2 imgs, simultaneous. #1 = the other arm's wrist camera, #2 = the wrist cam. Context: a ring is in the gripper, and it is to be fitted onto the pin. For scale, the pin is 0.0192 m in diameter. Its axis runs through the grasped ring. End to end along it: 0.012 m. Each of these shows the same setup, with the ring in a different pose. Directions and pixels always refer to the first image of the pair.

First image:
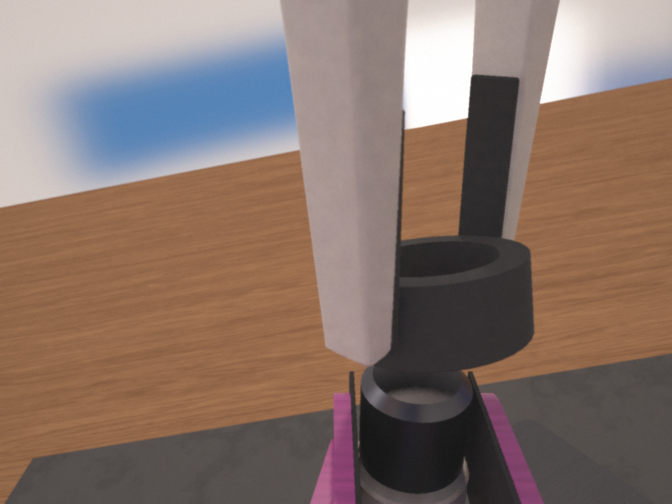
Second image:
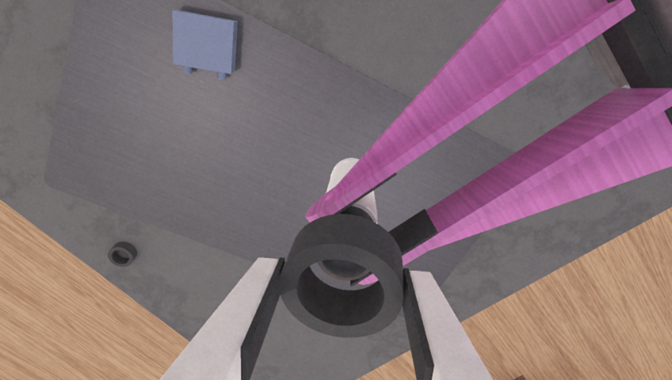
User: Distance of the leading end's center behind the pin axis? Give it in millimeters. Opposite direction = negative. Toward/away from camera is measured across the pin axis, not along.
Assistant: -1.5
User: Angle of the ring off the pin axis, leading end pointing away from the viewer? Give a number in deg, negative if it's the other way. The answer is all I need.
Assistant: -10.3

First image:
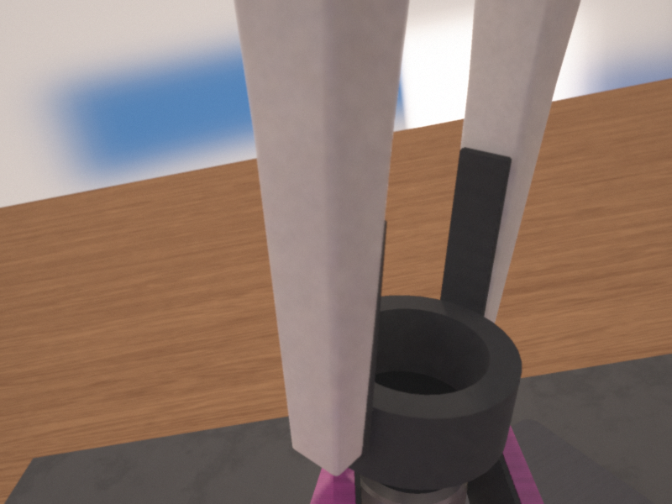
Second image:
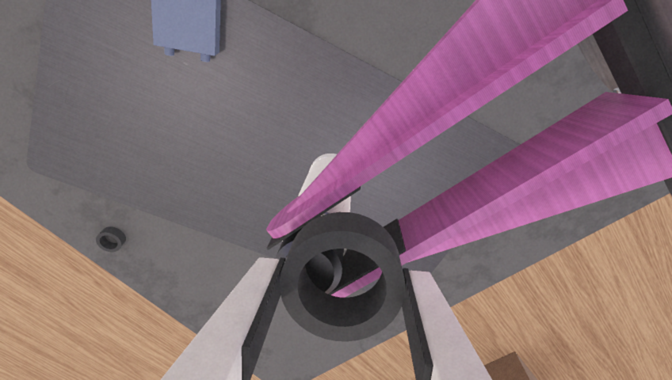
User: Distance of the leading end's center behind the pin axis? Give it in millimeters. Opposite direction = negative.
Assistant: -10.9
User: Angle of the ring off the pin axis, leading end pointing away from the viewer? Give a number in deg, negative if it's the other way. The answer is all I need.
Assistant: 0.8
